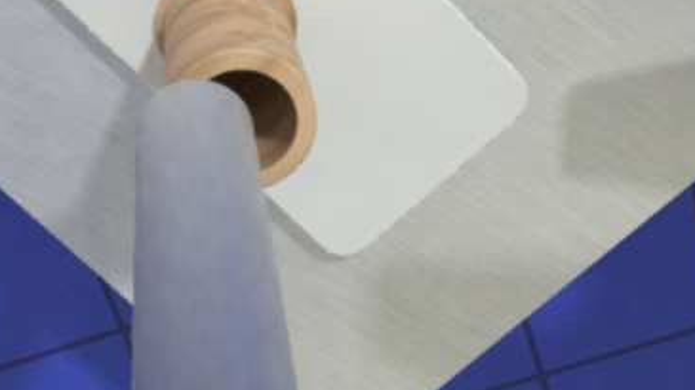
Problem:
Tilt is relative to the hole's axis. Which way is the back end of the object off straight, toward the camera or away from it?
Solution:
Away from the camera, by 7°.

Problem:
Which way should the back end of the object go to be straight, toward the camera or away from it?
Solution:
Toward the camera, by 7°.

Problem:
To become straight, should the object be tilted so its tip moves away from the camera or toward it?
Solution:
It should be tilted so its tip moves away from the camera.

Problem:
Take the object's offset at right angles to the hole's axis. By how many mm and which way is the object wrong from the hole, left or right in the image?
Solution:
7.5 mm left

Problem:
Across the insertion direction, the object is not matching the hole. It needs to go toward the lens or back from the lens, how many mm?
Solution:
Back from the lens, 3.4 mm.
